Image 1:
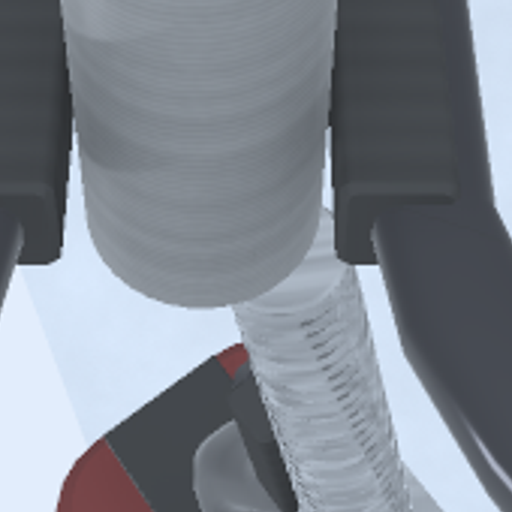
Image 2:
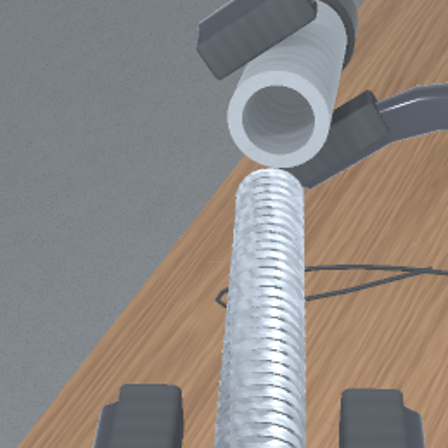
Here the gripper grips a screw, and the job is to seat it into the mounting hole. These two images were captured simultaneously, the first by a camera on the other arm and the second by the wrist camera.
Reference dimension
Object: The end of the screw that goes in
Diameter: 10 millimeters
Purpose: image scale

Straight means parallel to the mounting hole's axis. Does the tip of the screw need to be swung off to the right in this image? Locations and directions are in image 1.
Yes.

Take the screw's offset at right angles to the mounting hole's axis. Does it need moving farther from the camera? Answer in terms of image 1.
No.

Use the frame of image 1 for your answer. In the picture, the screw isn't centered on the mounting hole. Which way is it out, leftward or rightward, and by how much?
Rightward, 6 mm

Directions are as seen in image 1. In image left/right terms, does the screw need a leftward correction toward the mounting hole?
Yes

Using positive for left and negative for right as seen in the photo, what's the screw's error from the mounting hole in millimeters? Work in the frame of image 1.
-6 mm
